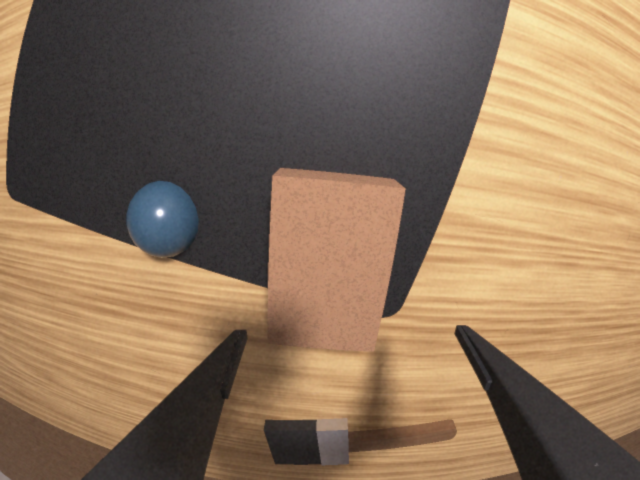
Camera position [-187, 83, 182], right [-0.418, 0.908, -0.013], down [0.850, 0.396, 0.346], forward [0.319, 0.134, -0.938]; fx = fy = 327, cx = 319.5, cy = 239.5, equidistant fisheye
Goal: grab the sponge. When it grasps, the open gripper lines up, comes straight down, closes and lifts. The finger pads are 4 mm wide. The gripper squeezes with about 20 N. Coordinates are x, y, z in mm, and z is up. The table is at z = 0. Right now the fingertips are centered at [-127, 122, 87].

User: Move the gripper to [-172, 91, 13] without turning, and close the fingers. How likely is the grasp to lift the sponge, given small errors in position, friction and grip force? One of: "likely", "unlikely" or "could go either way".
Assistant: unlikely

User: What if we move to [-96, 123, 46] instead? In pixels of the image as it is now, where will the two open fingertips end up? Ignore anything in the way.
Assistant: [245, 329] and [394, 328]

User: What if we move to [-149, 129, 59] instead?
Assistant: [294, 259] and [472, 256]
